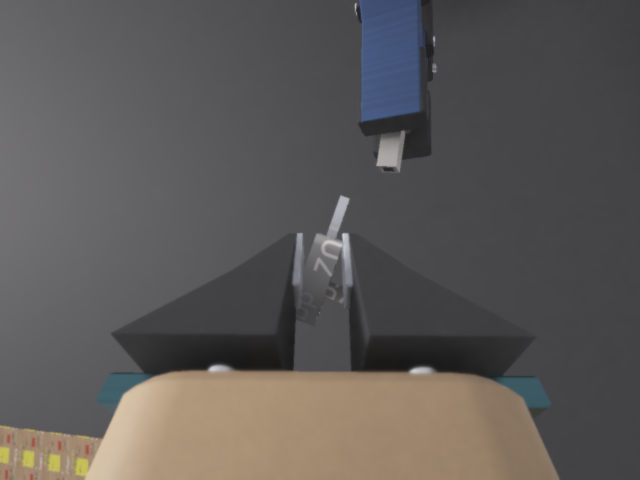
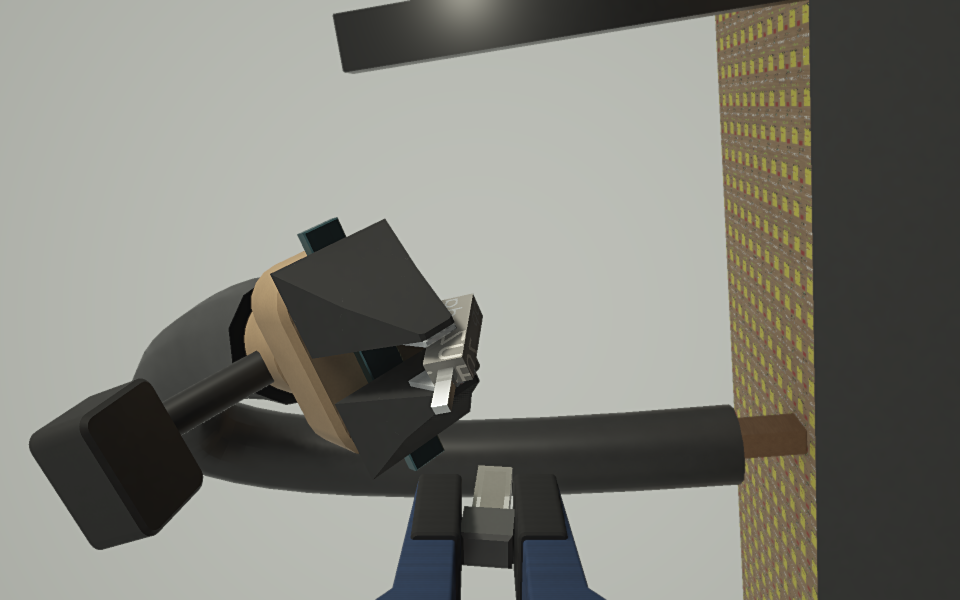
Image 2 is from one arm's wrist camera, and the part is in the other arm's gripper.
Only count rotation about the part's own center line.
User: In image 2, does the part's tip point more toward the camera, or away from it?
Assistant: toward
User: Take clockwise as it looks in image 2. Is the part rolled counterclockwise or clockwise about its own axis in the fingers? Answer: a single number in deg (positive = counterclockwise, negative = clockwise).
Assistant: -6
